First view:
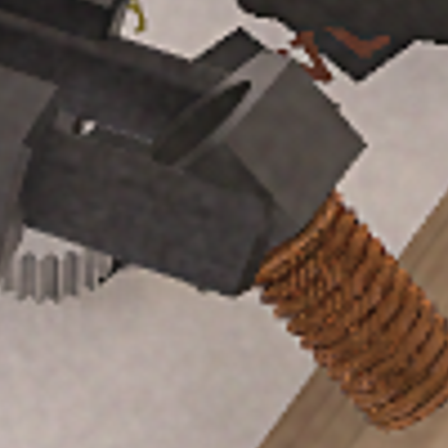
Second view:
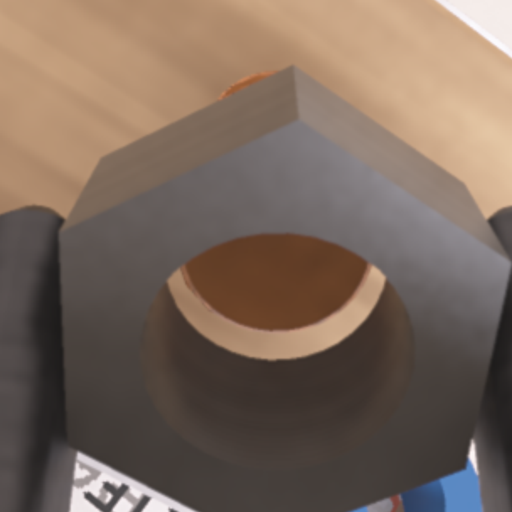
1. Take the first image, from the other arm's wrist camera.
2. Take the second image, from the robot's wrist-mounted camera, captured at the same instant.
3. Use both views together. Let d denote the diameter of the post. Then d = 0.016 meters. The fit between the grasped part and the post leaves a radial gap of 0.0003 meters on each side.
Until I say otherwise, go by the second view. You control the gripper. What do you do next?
It's lined up and straight, so slide it straight on.

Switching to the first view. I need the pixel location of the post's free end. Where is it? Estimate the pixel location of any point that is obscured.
(283, 227)

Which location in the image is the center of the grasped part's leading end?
(269, 212)

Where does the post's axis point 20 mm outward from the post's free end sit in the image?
(175, 103)

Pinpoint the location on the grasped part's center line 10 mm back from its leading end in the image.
(215, 150)

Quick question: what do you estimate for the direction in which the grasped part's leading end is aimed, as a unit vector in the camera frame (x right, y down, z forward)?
[0.66, 0.72, 0.23]

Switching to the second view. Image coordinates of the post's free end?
(276, 249)

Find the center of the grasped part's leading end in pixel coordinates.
(276, 263)

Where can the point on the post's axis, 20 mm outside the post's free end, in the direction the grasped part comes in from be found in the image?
(276, 395)

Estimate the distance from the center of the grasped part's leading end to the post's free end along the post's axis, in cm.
0.25

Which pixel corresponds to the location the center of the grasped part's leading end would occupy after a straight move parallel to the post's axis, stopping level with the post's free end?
(276, 249)

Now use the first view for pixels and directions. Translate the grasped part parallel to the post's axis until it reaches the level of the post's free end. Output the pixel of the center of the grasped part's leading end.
(283, 227)
